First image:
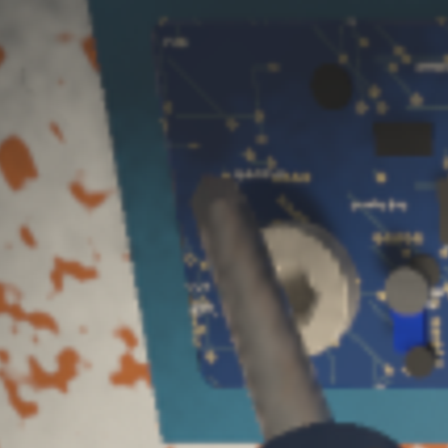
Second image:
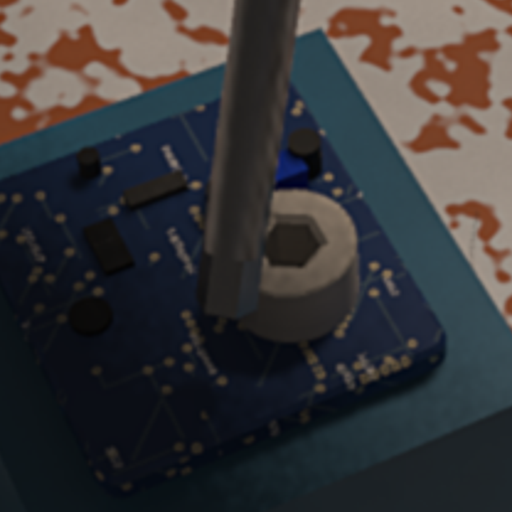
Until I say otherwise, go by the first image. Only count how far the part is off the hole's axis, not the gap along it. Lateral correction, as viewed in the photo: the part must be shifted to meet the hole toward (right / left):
Right
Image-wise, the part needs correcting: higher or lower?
Lower
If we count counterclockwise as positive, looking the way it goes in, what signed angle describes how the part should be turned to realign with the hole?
5°
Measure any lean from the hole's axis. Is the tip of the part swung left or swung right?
It's swung left.
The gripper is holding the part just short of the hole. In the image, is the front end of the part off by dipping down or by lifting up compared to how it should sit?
up
